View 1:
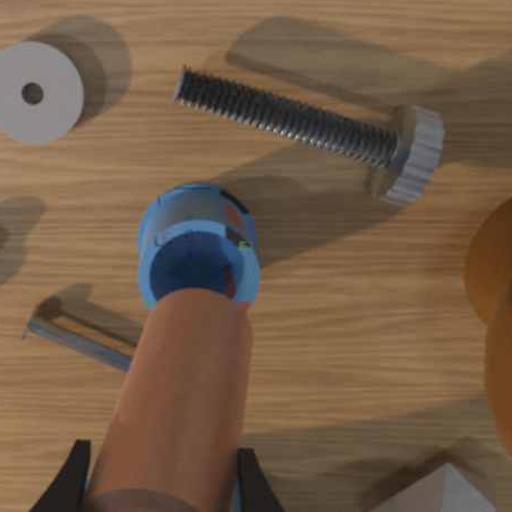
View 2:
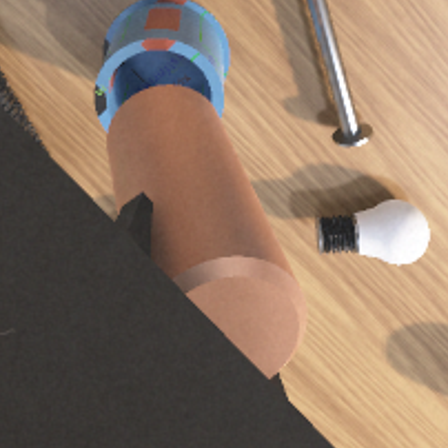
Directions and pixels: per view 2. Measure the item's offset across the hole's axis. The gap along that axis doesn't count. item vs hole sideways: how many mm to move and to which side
2.4 mm, left

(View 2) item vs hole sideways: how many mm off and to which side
2.4 mm, right

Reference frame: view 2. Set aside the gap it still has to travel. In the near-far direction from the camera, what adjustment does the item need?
Move it farther from the camera.

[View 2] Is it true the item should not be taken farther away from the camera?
No

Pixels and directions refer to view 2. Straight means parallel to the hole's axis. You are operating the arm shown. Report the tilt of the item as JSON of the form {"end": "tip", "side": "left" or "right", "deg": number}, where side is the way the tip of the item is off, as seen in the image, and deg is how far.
{"end": "tip", "side": "left", "deg": 12}
